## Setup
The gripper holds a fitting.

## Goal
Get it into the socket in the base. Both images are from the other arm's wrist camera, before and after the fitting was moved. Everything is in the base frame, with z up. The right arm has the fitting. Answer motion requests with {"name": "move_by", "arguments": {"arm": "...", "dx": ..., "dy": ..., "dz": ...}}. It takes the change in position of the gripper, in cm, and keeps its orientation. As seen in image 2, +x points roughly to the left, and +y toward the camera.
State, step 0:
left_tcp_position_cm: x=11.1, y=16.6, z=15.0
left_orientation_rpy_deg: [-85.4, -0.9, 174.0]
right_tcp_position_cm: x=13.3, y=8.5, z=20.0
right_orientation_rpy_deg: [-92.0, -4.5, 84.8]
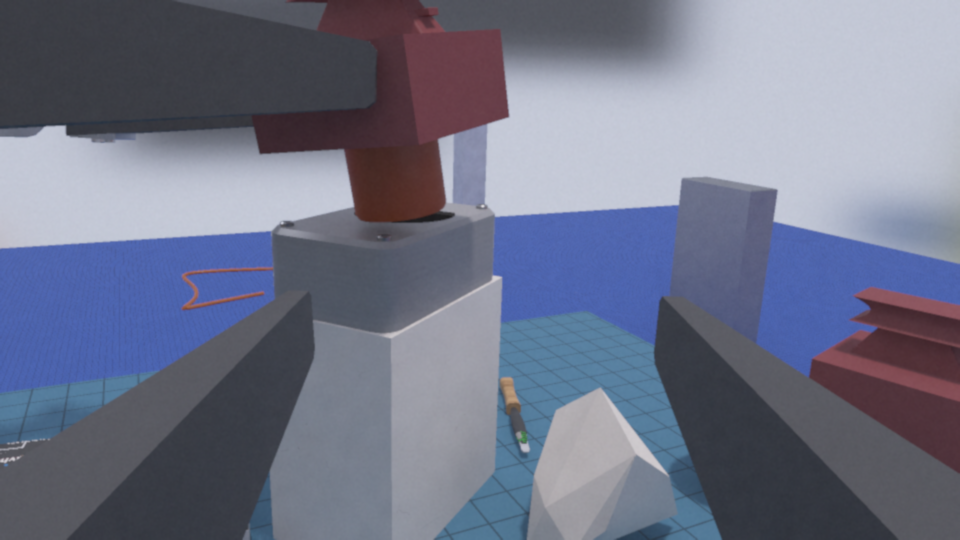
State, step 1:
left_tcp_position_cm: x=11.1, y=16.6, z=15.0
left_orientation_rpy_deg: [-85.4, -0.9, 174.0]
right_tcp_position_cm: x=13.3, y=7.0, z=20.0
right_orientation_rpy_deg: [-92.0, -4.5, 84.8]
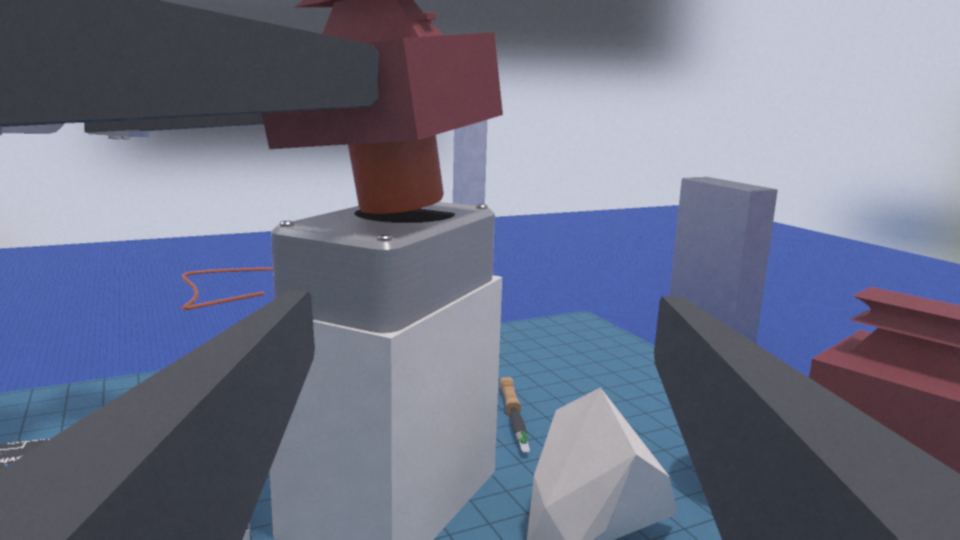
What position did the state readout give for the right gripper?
x=13.3, y=7.0, z=20.0
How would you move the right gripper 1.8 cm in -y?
{"name": "move_by", "arguments": {"arm": "right", "dx": 0.0, "dy": -1.8, "dz": 0.0}}
